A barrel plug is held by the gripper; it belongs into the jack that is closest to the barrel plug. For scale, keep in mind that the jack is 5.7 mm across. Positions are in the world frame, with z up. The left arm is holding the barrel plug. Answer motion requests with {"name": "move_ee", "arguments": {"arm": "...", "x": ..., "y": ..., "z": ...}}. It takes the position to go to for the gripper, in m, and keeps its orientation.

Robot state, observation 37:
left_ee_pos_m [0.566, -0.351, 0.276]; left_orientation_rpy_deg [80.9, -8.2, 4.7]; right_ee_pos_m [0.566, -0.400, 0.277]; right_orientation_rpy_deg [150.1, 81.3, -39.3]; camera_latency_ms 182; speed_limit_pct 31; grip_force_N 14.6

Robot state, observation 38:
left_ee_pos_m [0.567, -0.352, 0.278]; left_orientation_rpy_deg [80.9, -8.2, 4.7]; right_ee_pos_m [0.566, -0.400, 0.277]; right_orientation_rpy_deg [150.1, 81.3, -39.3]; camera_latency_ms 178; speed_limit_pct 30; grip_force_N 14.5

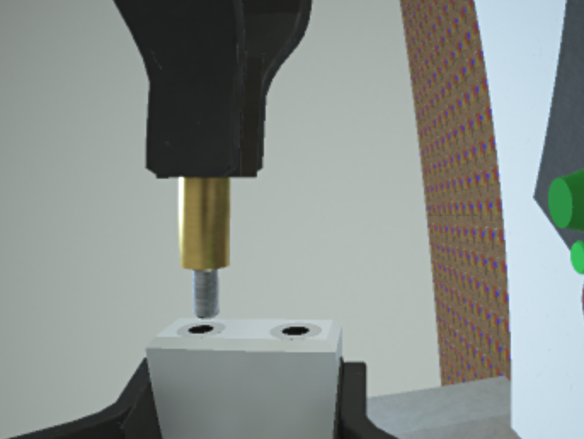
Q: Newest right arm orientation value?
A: [150.1, 81.3, -39.3]
